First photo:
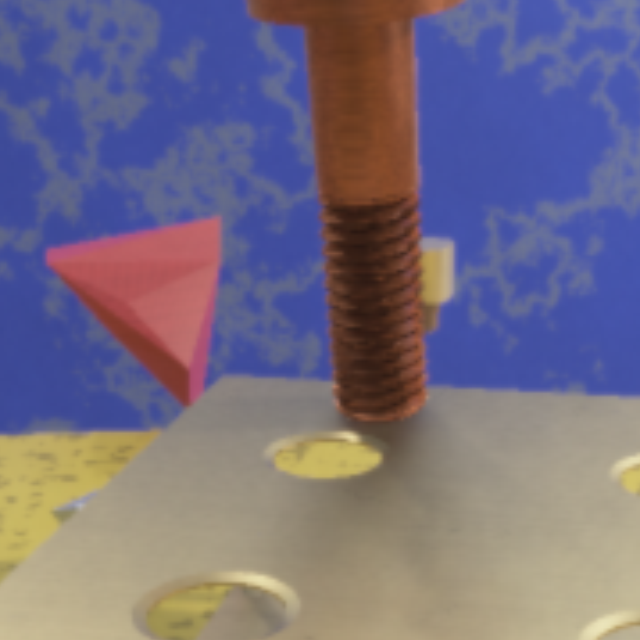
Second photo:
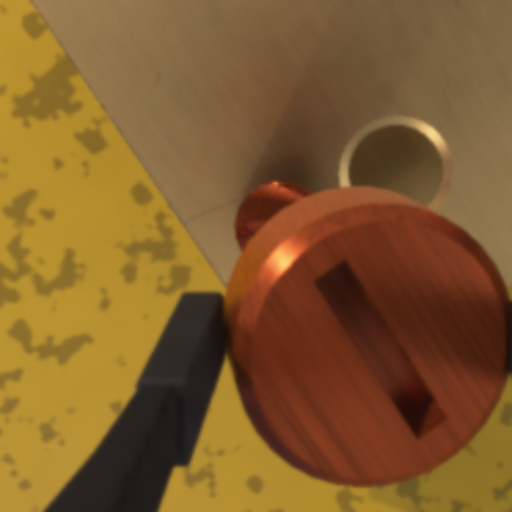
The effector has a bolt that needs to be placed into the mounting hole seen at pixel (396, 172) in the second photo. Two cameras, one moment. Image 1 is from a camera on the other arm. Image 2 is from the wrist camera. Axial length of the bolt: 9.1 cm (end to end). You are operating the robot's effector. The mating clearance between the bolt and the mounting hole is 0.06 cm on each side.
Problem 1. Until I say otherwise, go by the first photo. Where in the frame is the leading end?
(380, 402)
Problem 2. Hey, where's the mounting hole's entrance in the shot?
(327, 453)
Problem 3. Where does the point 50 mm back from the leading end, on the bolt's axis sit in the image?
(365, 147)
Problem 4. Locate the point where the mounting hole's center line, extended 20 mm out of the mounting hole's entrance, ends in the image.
(323, 348)
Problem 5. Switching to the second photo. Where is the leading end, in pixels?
(279, 225)
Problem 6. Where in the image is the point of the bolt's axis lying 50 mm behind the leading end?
(322, 278)
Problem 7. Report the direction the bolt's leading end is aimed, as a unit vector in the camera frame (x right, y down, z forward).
[-0.23, -0.08, 0.97]
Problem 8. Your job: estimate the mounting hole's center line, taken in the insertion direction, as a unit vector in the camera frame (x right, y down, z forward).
[-0.11, -0.15, 0.98]
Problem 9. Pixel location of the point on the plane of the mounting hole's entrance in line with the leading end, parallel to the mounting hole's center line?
(278, 223)
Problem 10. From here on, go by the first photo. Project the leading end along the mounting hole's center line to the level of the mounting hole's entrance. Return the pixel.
(380, 409)
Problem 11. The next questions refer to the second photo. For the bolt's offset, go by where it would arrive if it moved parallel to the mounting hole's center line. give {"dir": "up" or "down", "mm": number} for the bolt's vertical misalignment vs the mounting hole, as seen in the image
{"dir": "down", "mm": 10.8}
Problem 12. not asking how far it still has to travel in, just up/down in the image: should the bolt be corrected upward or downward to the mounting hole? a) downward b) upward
b
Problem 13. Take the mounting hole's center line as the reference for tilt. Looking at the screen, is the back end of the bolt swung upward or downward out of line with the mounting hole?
upward
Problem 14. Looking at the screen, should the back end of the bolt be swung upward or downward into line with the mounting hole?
downward
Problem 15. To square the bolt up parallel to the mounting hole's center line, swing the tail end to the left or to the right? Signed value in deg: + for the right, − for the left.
-7
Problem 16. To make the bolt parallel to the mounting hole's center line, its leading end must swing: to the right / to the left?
right
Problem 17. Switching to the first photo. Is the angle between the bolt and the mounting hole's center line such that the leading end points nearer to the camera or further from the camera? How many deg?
further, 7°
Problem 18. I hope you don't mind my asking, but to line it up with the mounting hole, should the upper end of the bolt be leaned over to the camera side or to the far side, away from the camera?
Far side
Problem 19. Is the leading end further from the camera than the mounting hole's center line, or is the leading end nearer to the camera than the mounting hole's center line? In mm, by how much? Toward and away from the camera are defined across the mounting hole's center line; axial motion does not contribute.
further, 25.7 mm
